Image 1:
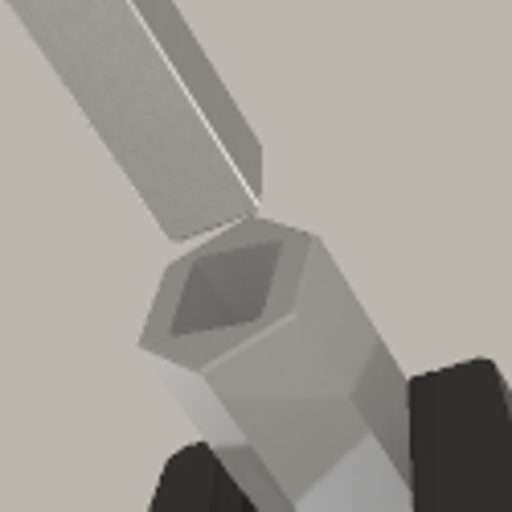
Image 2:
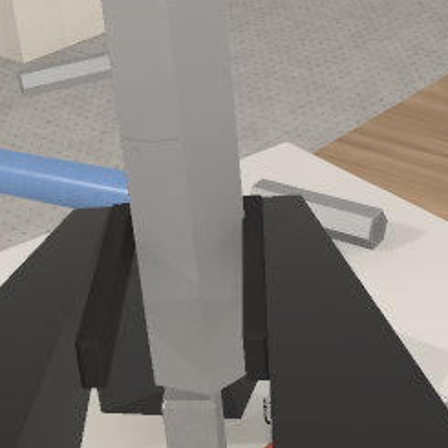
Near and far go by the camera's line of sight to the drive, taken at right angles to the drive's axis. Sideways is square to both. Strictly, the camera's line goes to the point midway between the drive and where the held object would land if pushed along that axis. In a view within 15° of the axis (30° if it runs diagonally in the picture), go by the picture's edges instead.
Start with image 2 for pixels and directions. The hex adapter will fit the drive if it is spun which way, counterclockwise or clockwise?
clockwise

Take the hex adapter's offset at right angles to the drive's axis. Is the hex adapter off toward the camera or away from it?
toward

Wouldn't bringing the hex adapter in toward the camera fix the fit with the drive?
No

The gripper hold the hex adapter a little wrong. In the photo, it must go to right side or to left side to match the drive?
Left side

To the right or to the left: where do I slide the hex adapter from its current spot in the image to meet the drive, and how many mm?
To the left, 2 mm

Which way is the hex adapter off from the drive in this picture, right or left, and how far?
Right, 2 mm
